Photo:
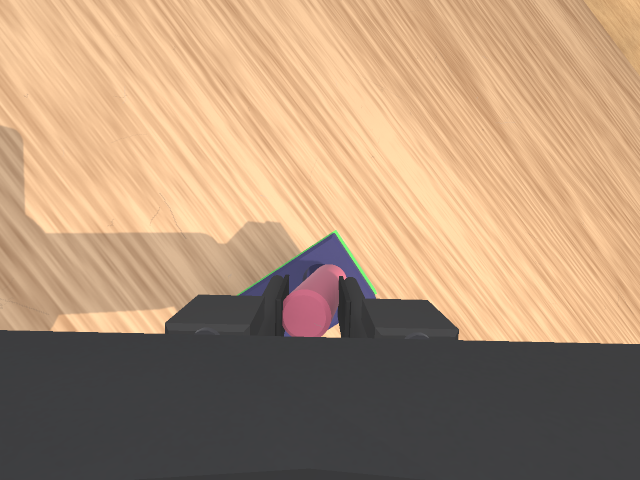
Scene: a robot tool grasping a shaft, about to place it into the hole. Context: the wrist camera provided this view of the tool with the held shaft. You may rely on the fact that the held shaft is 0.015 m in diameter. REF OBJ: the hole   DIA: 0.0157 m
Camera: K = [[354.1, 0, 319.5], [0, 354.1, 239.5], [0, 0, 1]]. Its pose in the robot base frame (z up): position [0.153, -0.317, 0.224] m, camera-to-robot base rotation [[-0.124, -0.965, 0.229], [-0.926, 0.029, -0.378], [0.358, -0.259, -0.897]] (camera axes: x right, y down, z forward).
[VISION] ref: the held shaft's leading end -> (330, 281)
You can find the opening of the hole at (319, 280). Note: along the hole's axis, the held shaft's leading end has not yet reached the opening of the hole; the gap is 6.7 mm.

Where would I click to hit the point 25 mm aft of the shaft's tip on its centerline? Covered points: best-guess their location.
(320, 293)
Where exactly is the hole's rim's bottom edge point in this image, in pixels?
(319, 298)
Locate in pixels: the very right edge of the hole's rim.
(336, 281)
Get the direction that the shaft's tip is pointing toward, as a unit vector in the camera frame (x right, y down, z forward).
[0.16, -0.07, 0.98]
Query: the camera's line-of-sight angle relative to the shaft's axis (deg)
13
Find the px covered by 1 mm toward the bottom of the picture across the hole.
2.2
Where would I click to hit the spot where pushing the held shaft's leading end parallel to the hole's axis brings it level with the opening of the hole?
(330, 278)
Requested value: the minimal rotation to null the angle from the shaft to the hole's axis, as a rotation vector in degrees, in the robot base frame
[4, 2, 0]
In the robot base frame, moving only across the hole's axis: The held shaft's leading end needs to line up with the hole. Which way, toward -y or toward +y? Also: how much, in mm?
4.6 mm +y
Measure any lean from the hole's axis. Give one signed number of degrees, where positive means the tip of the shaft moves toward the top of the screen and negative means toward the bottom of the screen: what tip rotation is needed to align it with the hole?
-2
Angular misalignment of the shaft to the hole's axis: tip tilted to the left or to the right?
right
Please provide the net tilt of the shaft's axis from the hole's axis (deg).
5
